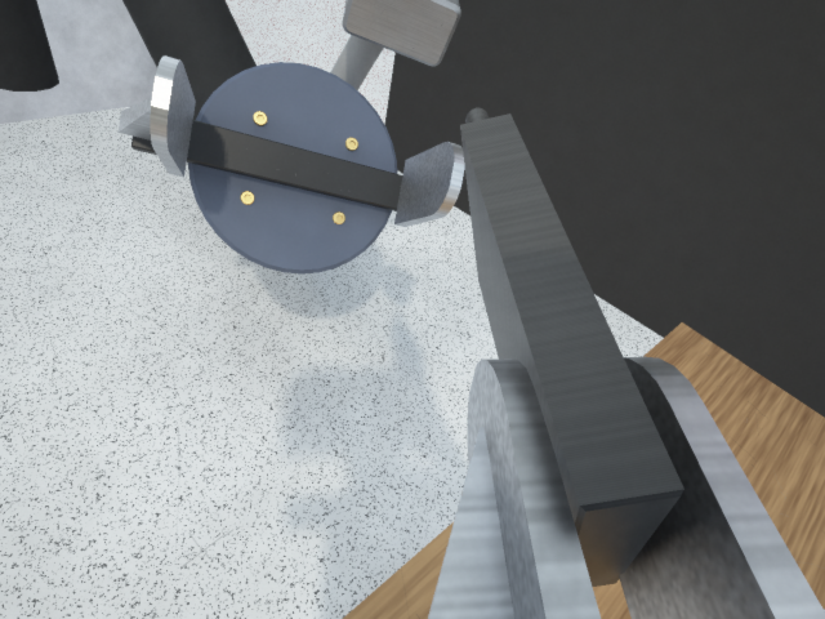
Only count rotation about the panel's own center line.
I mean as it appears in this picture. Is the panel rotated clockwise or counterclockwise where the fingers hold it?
Counterclockwise
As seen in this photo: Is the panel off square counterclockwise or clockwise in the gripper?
Counterclockwise
